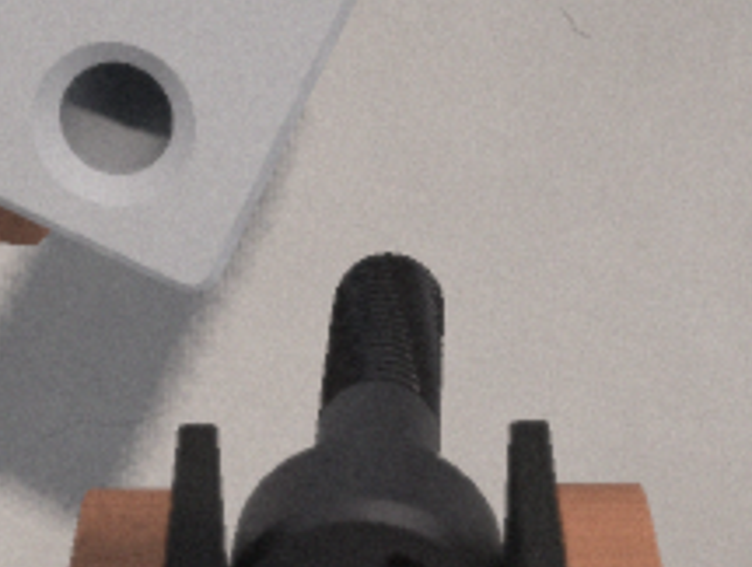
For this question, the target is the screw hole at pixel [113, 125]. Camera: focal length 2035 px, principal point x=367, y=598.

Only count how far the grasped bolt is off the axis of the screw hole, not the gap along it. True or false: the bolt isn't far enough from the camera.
False
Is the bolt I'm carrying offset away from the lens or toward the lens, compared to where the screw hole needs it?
It's offset away from the lens.
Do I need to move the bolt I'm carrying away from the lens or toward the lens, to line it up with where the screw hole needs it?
I need to move it toward the lens.
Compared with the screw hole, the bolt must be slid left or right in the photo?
Left
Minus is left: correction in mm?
-21.7 mm
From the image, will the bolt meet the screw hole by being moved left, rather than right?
Yes
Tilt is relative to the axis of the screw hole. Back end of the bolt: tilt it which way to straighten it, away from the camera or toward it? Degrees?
Toward the camera, 4°
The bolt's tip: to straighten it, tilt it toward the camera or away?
Away, by 4°.
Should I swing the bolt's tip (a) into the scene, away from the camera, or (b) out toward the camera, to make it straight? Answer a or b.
a
